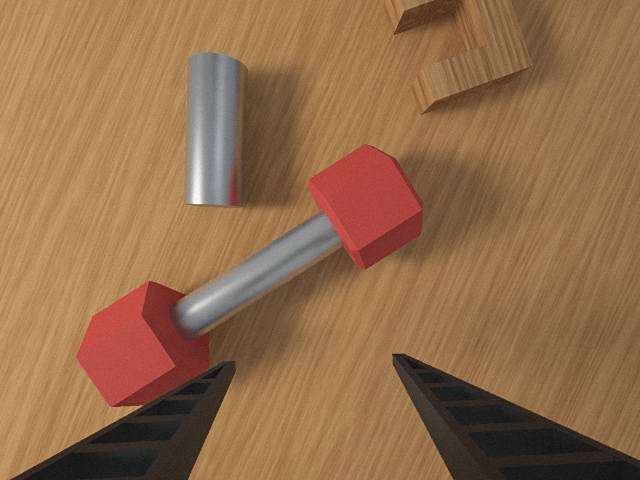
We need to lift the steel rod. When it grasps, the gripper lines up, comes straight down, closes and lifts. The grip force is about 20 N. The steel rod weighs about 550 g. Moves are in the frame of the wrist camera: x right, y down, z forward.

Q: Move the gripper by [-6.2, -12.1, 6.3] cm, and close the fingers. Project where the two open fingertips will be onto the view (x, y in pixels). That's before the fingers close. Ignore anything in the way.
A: [157, 122] and [266, 119]

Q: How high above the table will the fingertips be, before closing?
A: 1.2 cm

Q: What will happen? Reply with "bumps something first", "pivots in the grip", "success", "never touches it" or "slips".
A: success
